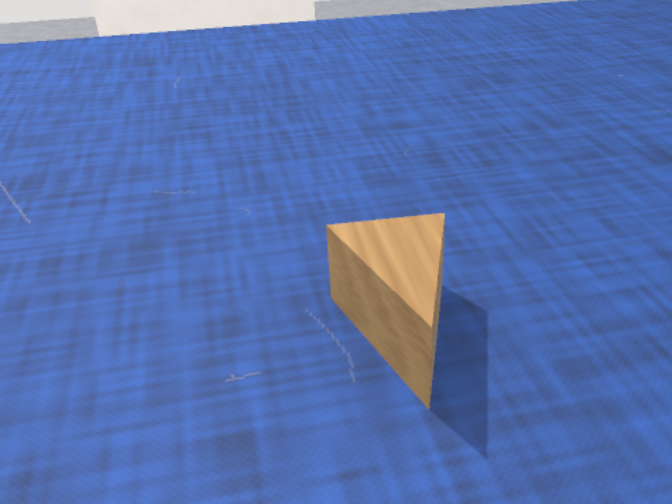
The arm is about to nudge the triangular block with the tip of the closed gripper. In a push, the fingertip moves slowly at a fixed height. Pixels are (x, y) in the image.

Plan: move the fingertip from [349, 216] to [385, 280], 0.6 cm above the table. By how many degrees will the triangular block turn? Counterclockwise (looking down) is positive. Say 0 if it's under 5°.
0
